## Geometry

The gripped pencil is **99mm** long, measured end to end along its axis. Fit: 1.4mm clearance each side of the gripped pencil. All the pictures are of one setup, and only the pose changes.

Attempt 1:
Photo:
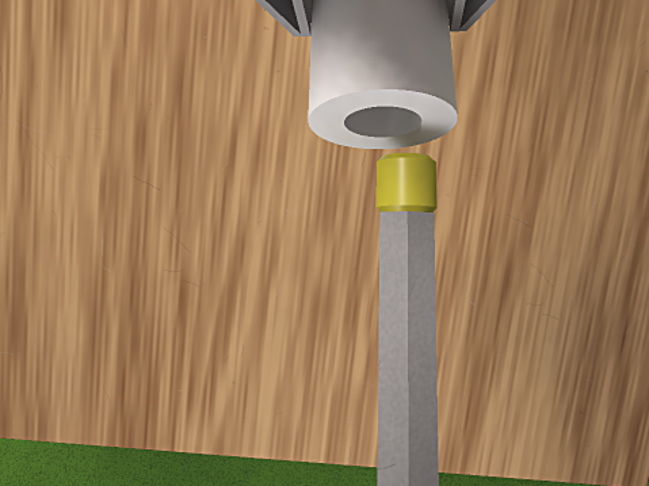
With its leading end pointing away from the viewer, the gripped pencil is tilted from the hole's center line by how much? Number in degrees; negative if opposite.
-10

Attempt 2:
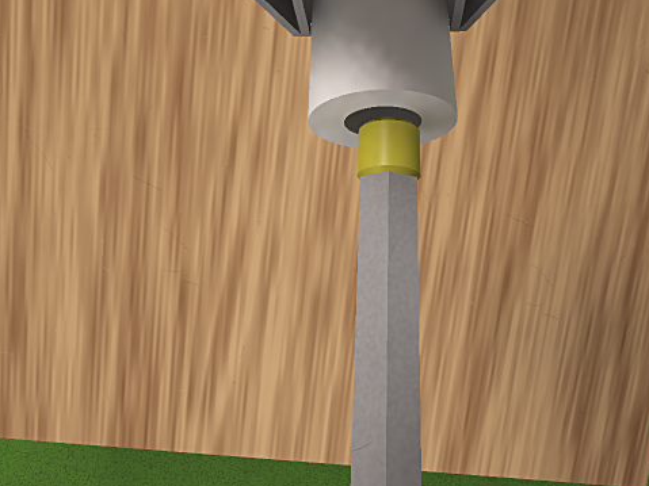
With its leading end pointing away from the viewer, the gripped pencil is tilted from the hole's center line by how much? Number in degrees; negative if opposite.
1

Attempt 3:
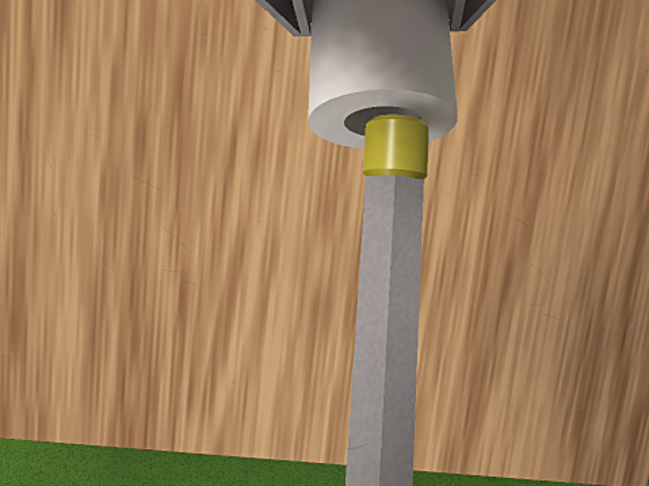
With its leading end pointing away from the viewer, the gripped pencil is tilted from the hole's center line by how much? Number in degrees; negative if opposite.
-9

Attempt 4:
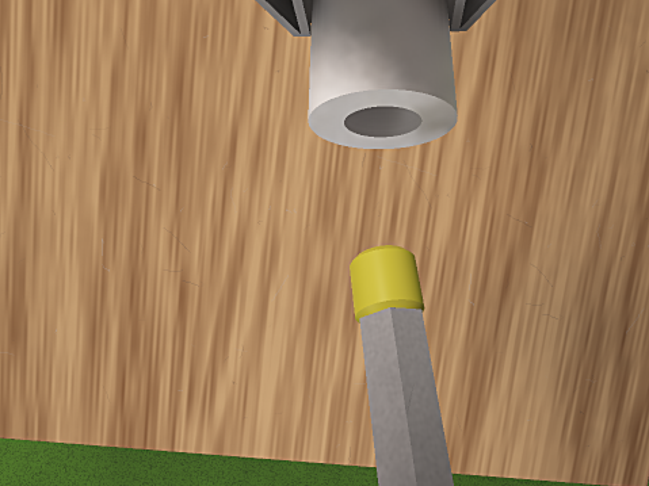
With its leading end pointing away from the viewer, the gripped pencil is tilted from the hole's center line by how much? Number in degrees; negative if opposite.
14

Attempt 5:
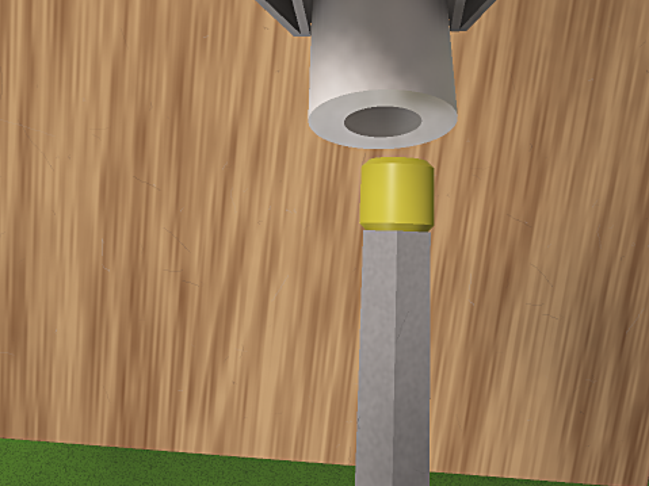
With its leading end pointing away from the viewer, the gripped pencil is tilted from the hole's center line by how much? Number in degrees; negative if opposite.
-12

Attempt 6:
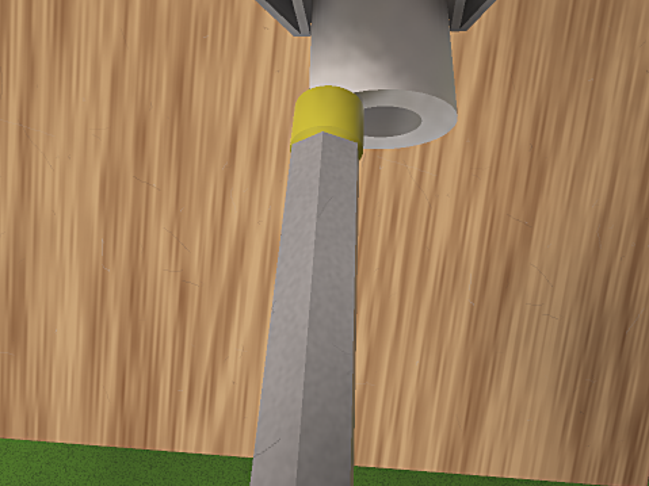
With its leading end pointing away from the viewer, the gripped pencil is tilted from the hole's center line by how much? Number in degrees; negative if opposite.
18

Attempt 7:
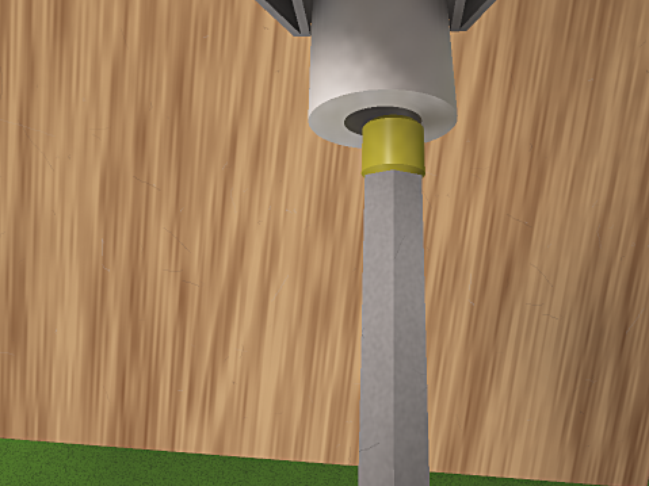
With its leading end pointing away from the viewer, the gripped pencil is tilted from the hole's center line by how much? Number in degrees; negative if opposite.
0

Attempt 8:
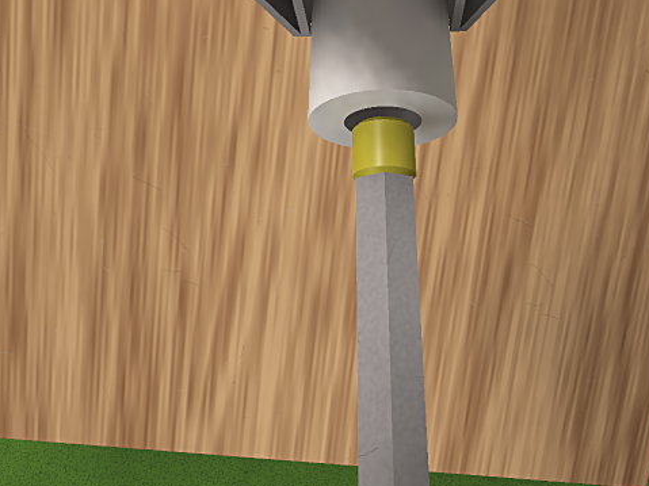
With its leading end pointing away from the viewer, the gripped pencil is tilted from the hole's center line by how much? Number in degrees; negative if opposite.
0
